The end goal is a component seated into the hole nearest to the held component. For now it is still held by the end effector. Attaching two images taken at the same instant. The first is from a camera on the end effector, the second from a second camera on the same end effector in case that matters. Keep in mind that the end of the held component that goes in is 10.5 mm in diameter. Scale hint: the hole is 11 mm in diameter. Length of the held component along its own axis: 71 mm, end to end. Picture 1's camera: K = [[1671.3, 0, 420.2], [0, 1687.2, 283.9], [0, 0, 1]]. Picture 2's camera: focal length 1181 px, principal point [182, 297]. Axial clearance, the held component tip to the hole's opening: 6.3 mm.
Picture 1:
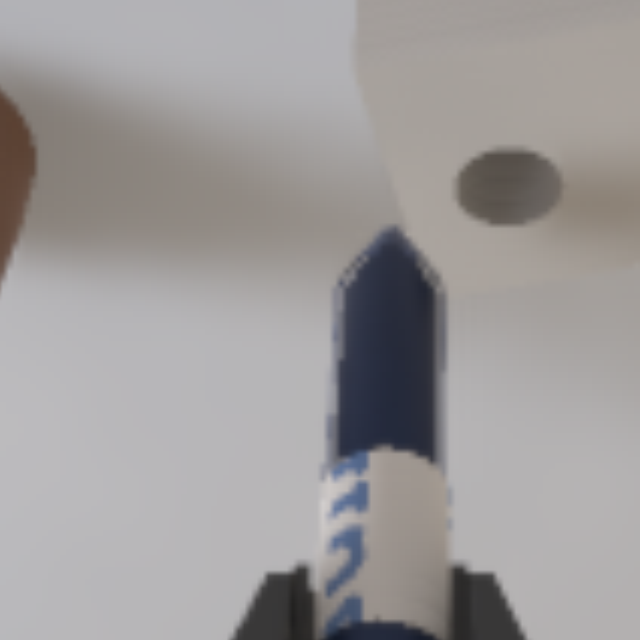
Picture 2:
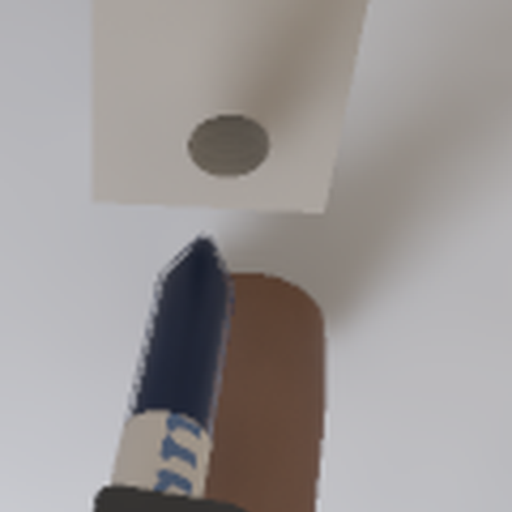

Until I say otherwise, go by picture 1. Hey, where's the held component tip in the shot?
[391, 236]
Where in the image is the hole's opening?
[509, 188]
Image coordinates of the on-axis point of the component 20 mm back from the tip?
[388, 372]
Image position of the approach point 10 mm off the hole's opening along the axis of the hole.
[512, 261]
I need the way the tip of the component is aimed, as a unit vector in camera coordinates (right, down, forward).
[0.00, -0.63, 0.78]
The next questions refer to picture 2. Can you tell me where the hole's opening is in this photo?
[229, 146]
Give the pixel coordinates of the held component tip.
[205, 240]
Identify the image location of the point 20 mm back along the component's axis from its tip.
[184, 346]
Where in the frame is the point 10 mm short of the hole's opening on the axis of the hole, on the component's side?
[231, 197]
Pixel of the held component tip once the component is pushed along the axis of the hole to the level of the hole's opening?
[204, 208]
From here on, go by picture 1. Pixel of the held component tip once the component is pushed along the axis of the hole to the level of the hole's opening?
[392, 191]
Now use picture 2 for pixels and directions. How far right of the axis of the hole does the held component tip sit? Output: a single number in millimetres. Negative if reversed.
-3.6
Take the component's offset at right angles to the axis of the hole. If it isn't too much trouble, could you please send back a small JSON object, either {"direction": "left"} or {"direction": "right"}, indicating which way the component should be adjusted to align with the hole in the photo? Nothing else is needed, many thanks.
{"direction": "right"}
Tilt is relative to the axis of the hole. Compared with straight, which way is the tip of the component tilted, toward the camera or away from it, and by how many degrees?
Away from the camera, 3°
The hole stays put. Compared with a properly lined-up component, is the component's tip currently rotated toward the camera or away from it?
The tip is rotated 3° away from the camera.
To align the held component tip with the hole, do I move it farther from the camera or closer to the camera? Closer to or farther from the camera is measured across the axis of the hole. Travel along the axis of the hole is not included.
Closer
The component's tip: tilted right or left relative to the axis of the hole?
Right
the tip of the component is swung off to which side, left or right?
right
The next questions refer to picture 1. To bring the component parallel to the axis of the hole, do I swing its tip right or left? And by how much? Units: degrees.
0°
